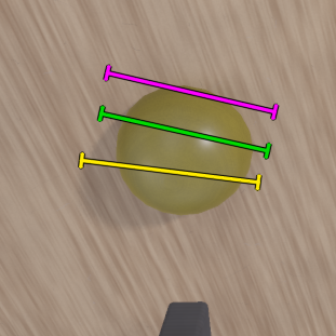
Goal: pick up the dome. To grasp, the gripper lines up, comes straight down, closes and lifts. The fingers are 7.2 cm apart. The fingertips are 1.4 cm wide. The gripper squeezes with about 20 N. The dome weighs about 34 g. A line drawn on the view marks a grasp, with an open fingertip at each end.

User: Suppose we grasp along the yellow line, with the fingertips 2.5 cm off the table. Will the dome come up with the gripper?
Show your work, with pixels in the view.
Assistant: Open fingertips: (81, 160) and (258, 182)
Way in: clear.
The fingers overlap it by 0.5 cm from their tips.
They meet a corner or a slope.
That's too steep for friction to hold.
Answer: No
